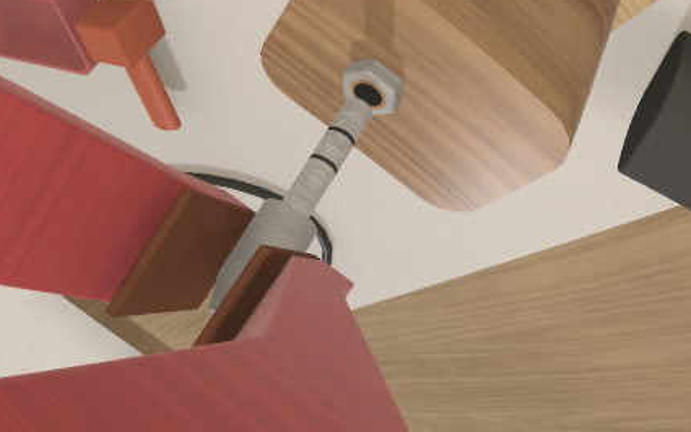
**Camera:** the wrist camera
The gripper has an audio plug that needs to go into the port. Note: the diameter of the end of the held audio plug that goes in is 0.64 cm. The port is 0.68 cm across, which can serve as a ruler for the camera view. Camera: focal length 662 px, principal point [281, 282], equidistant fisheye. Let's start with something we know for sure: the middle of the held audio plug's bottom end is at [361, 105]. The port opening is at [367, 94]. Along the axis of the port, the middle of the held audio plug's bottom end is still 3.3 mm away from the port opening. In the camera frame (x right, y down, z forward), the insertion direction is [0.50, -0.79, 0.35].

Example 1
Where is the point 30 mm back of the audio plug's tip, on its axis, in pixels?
[290, 217]
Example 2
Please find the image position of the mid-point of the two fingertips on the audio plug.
[254, 282]
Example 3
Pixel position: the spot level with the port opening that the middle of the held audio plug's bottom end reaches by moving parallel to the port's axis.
[368, 94]
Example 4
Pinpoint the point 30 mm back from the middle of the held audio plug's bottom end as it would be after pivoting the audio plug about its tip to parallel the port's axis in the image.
[292, 210]
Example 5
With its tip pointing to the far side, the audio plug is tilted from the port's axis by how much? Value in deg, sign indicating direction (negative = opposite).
-7
